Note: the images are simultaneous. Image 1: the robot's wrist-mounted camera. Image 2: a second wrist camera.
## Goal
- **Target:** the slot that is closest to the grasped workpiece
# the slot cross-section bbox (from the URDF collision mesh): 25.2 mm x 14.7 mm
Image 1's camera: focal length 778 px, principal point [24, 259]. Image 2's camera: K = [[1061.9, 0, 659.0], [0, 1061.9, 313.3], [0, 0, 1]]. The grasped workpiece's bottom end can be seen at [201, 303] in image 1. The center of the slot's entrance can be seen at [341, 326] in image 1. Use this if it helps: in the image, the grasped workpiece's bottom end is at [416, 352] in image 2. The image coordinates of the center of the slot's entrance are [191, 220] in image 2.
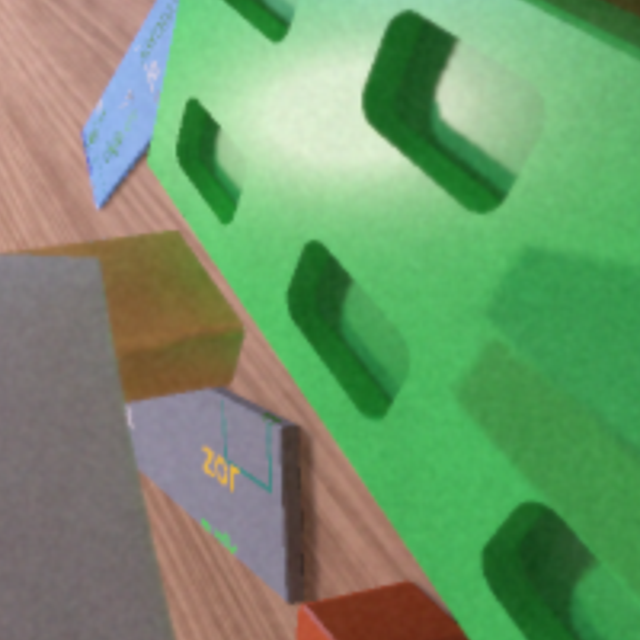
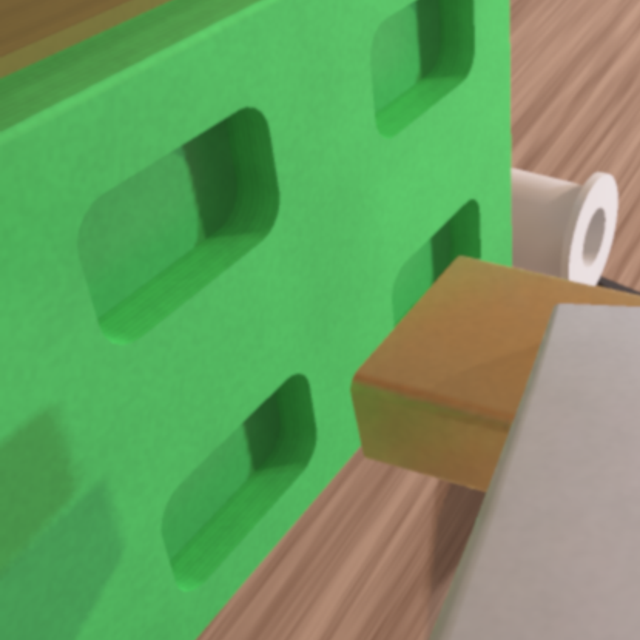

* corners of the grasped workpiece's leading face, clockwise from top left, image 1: [174, 224], [246, 328], [230, 390], [165, 283]
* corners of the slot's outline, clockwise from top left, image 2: [66, 216], [264, 94], [284, 223], [109, 361]
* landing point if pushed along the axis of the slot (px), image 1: [361, 284]
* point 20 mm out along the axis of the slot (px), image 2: [384, 273]
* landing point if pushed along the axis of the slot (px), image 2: [204, 290]
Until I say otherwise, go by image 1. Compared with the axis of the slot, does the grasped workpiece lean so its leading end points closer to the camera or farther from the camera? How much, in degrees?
closer, 2°
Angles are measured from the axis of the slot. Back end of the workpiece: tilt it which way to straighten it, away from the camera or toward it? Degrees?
Toward the camera, 2°
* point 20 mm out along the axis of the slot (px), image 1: [207, 344]
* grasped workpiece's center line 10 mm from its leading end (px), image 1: [124, 315]
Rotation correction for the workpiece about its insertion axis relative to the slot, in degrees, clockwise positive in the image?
+2
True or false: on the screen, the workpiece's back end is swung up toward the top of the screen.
False
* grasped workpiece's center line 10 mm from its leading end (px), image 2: [516, 377]
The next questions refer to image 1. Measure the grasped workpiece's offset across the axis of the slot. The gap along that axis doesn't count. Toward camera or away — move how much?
6 mm away from the camera.
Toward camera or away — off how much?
6 mm toward the camera.
